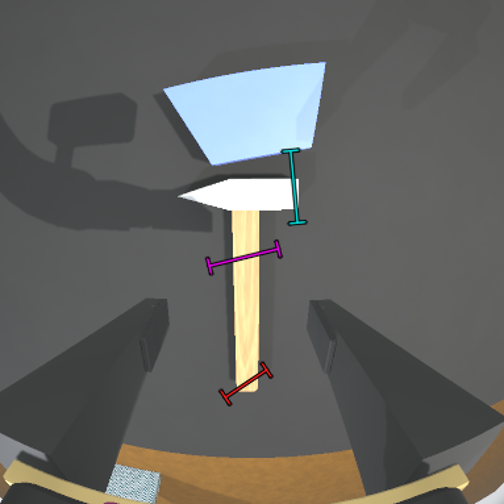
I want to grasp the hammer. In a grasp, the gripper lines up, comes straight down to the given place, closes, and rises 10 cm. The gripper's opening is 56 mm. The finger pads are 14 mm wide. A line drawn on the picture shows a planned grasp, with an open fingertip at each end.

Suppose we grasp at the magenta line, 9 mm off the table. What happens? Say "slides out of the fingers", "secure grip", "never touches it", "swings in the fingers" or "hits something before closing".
secure grip
